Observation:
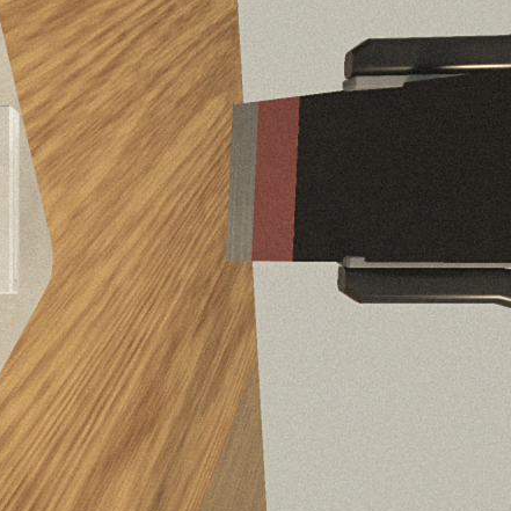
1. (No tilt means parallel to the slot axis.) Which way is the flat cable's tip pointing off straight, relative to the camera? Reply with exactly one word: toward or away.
away

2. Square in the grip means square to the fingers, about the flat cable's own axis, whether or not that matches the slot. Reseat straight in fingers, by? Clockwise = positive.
-7°

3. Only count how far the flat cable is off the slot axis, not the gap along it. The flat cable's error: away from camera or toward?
Away from the camera.

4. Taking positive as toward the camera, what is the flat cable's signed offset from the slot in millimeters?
-1.8 mm

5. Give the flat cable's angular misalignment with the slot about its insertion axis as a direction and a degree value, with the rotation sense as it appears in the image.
clockwise 2 deg

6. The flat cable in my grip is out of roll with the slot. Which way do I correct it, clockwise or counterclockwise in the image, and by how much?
Counterclockwise, by 2°.

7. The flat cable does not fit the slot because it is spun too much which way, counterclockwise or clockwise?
clockwise

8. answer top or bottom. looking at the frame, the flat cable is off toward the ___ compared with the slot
top

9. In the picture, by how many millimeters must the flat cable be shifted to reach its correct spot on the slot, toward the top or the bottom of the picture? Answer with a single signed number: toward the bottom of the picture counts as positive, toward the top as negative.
+1.8 mm

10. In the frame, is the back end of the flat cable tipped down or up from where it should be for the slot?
up
